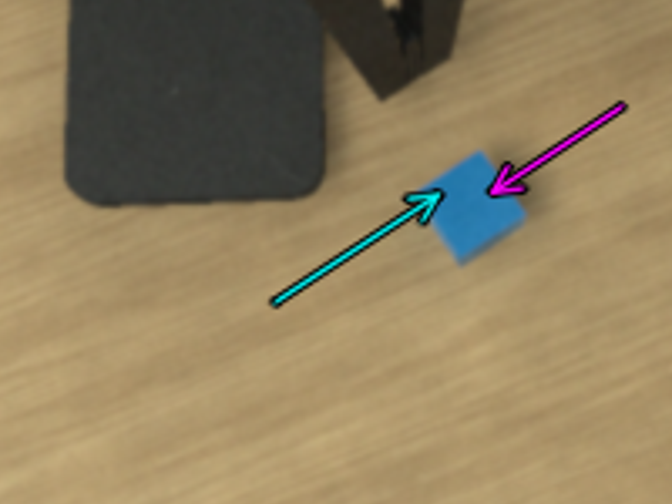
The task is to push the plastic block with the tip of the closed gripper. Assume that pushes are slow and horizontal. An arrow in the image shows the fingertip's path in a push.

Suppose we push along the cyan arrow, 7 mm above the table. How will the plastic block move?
It slides, and turns clockwise by about 40° (seen from above).
